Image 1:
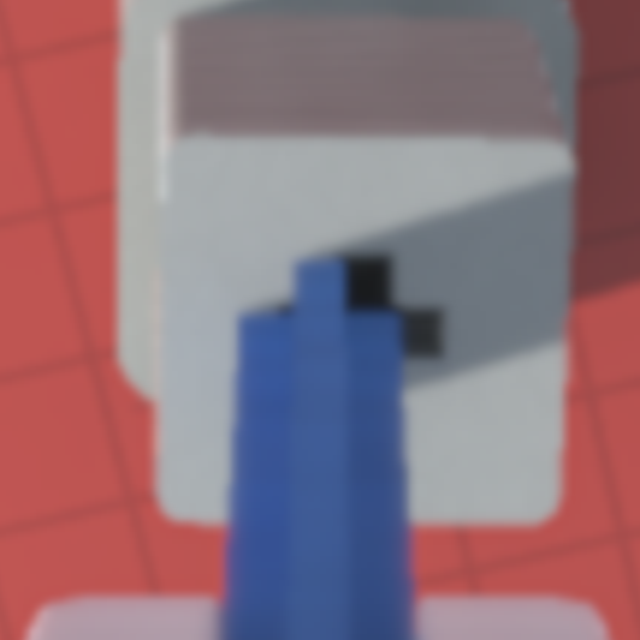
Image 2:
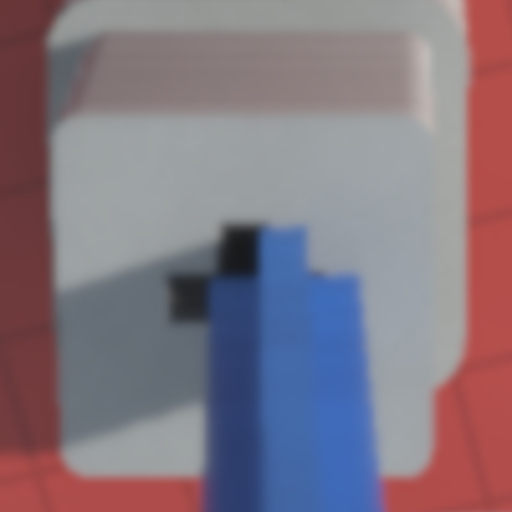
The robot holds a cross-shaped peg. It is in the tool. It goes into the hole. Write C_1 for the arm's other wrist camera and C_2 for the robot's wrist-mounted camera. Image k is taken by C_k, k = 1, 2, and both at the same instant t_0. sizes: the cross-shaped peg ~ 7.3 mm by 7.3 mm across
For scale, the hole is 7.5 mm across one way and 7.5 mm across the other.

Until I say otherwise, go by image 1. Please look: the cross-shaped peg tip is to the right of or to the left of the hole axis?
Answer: left
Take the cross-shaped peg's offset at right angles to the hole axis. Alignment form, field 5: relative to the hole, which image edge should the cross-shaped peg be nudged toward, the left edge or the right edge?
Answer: Right edge
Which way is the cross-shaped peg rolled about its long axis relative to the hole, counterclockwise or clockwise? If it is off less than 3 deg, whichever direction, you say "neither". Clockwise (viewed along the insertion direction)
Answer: neither
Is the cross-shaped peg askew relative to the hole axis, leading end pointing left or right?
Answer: right
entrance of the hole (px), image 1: (363, 333)
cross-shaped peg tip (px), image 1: (319, 337)
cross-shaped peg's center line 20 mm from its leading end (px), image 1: (319, 510)
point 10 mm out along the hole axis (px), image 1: (374, 415)
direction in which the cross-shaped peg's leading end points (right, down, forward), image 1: [0.00, -0.32, 0.95]
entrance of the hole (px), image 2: (244, 298)
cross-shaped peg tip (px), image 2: (285, 298)
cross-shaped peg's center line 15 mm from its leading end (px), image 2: (288, 392)
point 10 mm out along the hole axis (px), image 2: (236, 359)
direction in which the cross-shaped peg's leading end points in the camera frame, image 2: [-0.01, -0.32, 0.95]
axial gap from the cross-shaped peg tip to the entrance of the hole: 0 mm
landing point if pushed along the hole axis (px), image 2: (285, 296)
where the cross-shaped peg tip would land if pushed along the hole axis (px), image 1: (318, 335)
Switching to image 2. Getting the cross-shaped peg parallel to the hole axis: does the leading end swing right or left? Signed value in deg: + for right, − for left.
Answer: 2
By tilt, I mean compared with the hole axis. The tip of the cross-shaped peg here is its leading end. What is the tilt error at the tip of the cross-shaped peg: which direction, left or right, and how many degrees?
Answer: Left, 2°
